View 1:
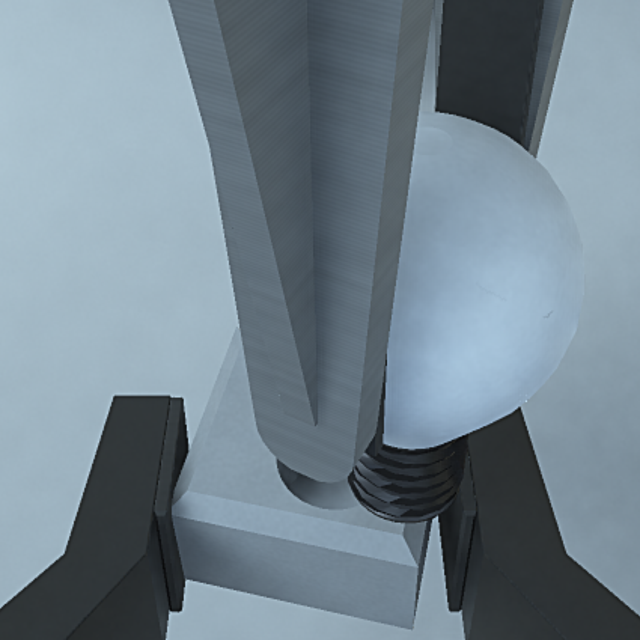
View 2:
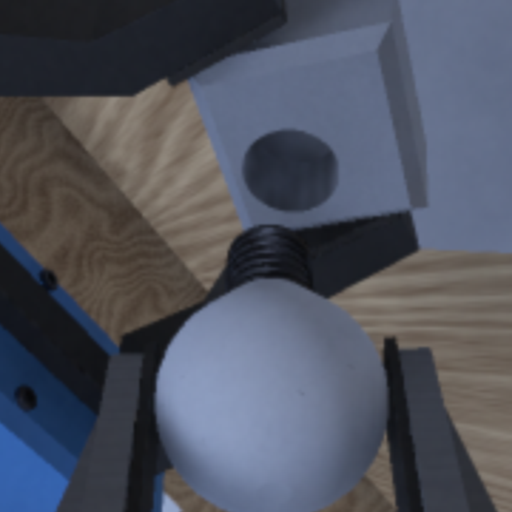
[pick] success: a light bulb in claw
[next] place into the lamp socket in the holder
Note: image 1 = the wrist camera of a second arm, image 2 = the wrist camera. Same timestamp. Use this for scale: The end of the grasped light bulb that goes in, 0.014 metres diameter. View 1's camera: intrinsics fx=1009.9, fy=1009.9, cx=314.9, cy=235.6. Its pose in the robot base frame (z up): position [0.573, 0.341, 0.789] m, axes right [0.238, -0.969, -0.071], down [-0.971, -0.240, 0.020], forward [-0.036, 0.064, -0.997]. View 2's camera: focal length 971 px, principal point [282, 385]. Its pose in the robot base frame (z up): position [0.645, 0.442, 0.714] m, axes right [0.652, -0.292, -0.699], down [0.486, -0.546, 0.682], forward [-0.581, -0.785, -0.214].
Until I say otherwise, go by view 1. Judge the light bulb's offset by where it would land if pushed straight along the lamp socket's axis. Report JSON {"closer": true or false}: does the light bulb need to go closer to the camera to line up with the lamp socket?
{"closer": false}

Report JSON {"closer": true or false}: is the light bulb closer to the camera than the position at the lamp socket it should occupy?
{"closer": true}

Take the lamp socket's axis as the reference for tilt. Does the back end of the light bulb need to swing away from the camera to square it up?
No

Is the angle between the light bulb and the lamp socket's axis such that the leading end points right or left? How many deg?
left, 1 deg
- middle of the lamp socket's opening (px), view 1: [335, 456]
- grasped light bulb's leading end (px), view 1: [404, 477]
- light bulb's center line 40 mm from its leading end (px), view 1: [422, 214]
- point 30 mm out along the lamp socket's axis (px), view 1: [330, 308]
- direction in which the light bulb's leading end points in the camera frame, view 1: [0.01, 0.77, 0.63]
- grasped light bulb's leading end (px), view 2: [268, 257]
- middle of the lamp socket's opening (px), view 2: [290, 172]
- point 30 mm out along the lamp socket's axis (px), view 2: [273, 300]
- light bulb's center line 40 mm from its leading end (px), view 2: [273, 443]
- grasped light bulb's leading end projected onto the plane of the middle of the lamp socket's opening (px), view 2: [273, 227]
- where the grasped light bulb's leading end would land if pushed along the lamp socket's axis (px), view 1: [402, 509]
